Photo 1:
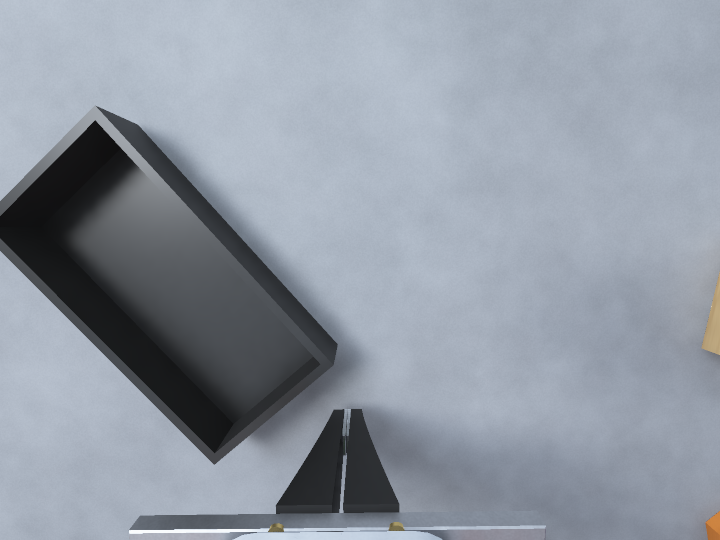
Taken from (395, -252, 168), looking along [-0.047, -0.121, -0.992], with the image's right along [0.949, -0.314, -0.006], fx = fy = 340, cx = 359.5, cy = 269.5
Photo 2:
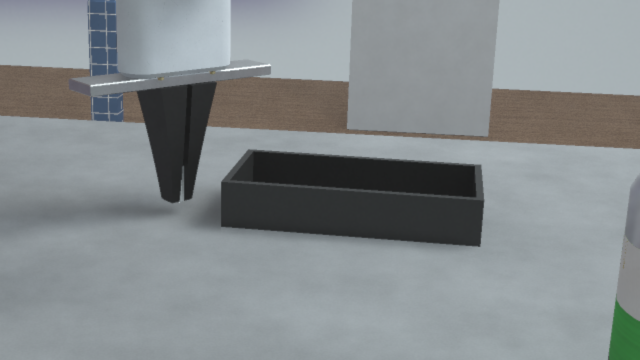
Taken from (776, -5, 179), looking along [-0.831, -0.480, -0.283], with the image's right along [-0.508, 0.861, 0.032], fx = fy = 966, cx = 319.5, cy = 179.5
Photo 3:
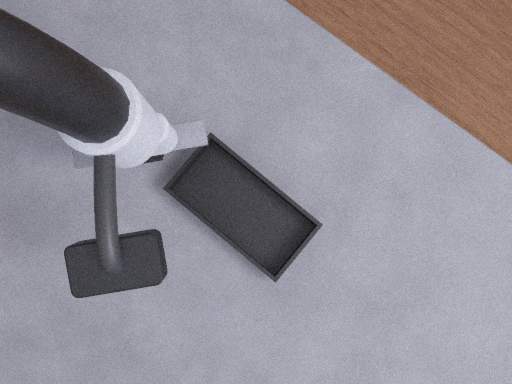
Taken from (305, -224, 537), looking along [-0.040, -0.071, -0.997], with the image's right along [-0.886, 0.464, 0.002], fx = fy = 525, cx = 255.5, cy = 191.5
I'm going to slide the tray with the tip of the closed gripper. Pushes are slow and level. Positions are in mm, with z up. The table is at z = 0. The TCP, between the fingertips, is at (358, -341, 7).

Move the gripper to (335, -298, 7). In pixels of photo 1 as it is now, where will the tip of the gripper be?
(276, 354)

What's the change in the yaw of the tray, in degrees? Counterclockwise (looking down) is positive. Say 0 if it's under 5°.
0
